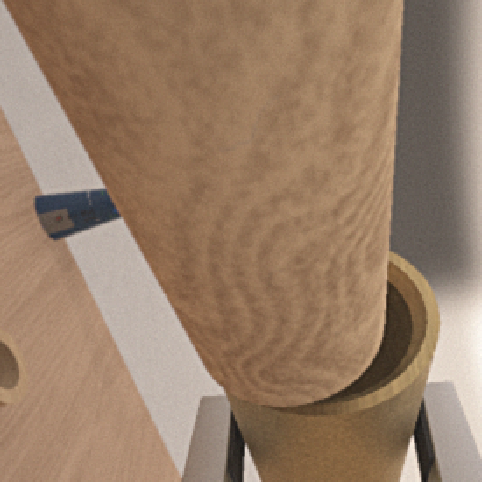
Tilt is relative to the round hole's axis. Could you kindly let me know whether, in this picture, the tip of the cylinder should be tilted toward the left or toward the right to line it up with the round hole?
The tip should be tilted toward the left.
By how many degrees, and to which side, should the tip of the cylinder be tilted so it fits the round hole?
3° to the left
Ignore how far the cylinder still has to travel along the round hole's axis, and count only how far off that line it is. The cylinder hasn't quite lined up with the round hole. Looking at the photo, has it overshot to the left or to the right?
It has overshot to the left.
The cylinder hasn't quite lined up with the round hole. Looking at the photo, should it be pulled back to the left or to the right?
It should be pulled back to the right.
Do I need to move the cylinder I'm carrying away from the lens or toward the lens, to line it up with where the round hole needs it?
I need to move it away from the lens.
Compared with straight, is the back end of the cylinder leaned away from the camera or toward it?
Toward the camera
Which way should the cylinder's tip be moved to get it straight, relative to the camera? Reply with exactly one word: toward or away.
toward
